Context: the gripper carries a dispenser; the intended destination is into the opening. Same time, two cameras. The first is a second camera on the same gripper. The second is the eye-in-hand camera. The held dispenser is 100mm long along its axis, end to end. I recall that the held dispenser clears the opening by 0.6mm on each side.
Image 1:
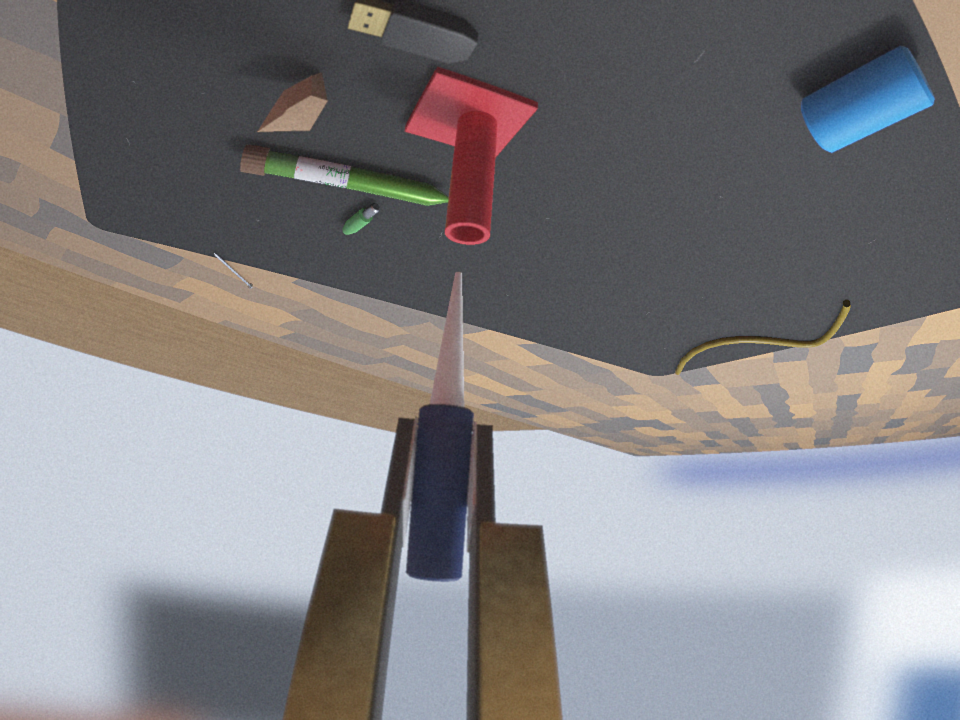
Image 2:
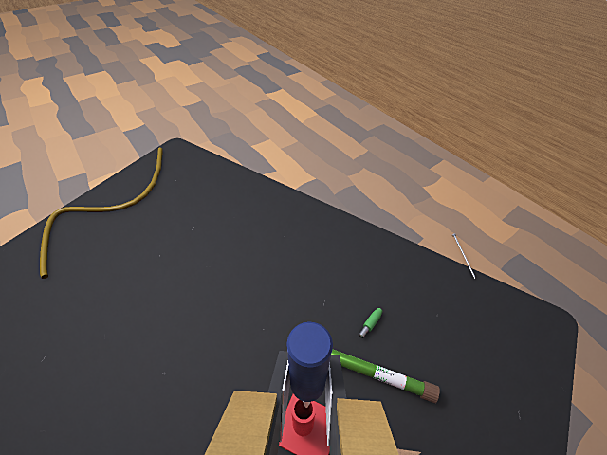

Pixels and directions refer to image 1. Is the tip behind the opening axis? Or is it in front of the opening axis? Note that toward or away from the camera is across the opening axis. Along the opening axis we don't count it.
in front

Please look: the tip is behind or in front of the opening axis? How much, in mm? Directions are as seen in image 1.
in front, 1.4 mm
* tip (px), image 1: (458, 273)
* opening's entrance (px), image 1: (467, 234)
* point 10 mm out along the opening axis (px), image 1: (465, 258)
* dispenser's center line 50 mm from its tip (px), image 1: (445, 418)
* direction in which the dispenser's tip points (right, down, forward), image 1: [0.07, -0.97, 0.25]
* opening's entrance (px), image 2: (303, 408)
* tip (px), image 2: (306, 405)
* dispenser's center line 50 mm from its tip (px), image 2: (307, 381)
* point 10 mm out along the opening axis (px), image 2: (303, 405)
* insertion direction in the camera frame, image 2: [-0.01, 0.65, 0.76]
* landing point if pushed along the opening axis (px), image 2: (306, 411)
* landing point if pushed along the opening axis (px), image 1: (462, 231)
